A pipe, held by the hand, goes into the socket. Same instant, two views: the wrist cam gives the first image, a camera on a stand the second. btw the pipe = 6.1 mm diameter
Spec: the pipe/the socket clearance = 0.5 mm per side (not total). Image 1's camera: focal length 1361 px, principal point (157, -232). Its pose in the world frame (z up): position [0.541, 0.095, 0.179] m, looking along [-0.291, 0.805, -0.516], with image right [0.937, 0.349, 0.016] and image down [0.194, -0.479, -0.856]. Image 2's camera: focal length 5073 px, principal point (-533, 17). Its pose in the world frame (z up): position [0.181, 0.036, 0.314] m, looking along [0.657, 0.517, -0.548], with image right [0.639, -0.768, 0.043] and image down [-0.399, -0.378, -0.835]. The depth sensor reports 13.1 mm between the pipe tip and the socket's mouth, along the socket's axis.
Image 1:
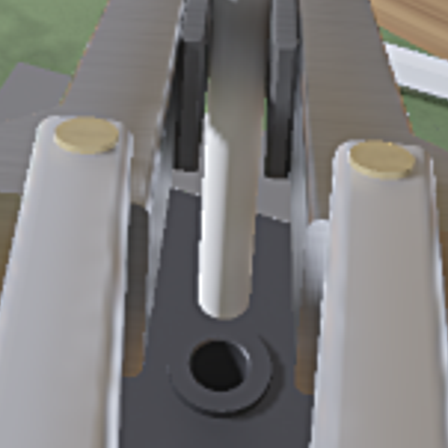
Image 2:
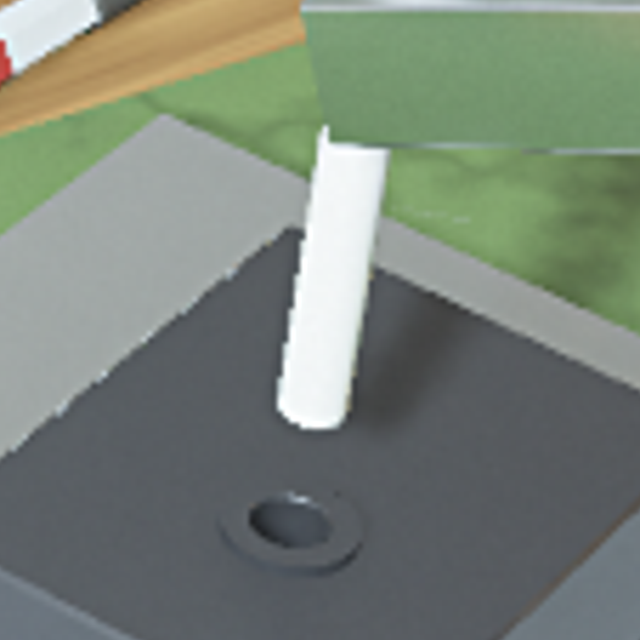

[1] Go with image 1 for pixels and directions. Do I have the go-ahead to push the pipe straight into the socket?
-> Yes. It's lined up and straight, so guide it straight in.
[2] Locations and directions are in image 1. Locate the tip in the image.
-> (223, 297)
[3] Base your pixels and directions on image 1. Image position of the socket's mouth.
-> (219, 364)
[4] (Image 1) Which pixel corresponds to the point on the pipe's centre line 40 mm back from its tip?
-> (239, 46)
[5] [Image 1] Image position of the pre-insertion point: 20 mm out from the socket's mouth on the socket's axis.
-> (226, 257)
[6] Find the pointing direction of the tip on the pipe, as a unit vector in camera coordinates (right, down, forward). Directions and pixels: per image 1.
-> [-0.01, 0.86, 0.52]
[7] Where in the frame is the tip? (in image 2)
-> (312, 406)
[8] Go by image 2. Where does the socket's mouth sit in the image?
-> (290, 521)
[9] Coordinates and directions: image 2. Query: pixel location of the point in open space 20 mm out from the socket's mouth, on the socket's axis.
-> (320, 343)
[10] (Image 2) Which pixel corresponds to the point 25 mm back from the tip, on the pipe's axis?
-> (351, 175)
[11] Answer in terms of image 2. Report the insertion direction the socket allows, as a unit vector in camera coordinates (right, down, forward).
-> [-0.04, 0.84, 0.55]
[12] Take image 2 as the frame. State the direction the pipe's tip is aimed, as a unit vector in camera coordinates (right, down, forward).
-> [-0.04, 0.83, 0.55]
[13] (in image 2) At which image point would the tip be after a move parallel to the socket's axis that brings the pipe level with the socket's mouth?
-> (293, 522)
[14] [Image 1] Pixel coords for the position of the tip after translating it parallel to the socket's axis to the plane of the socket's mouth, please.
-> (219, 366)
